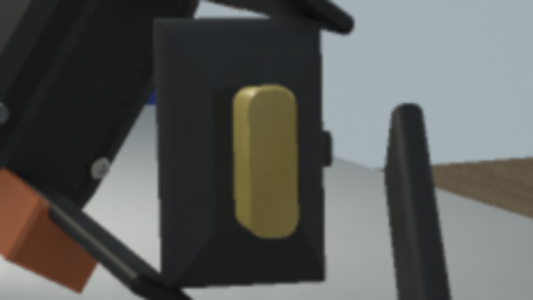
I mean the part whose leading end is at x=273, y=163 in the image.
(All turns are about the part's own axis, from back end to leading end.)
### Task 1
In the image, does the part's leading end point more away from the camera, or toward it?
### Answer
Toward
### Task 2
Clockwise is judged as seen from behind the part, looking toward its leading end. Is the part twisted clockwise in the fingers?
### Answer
Yes
